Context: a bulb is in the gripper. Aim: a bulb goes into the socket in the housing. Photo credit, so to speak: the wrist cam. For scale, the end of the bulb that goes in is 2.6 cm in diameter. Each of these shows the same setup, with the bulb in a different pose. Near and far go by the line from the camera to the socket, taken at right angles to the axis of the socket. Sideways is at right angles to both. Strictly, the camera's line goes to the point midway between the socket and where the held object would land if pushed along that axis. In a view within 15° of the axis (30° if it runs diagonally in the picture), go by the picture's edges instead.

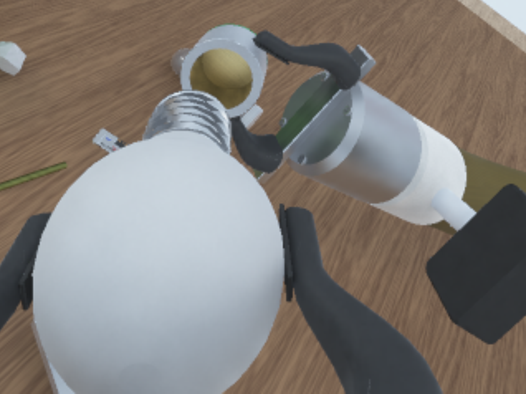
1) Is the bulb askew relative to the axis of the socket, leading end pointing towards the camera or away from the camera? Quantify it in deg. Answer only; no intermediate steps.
towards, 2 deg
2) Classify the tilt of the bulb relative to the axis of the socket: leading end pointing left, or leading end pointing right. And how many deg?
left, 9 deg
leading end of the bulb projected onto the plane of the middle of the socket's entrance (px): [220, 71]
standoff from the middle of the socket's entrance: 0.0558 m

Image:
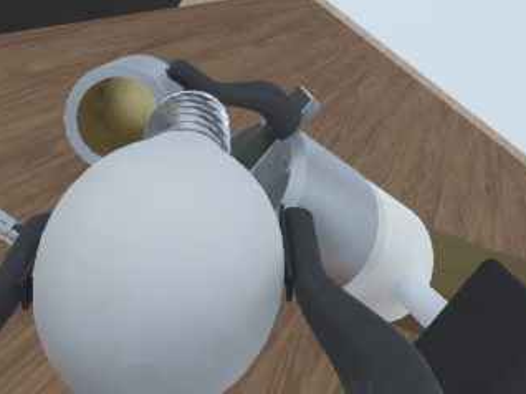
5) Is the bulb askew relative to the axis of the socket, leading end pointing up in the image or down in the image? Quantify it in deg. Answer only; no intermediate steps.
up, 15 deg
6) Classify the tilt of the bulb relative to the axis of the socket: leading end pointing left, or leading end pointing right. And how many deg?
left, 2 deg
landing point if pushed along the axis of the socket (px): [193, 122]
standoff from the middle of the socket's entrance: 0.0049 m

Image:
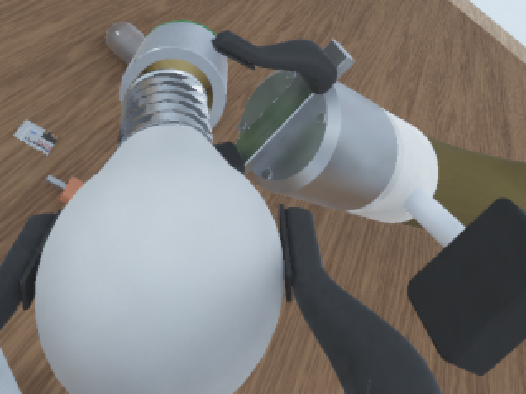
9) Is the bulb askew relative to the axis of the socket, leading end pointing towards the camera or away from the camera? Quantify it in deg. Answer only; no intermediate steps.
towards, 9 deg
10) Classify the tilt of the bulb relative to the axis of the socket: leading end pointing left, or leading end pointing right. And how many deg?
left, 11 deg
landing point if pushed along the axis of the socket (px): [171, 82]
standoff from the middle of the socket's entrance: 0.0134 m

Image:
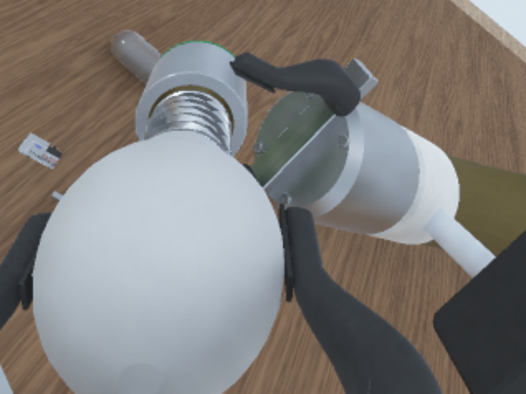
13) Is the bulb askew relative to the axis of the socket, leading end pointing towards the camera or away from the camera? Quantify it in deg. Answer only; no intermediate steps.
0 deg
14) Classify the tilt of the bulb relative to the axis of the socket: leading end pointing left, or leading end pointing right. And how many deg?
0 deg
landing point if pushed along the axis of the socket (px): [191, 124]
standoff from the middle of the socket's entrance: 0.0008 m
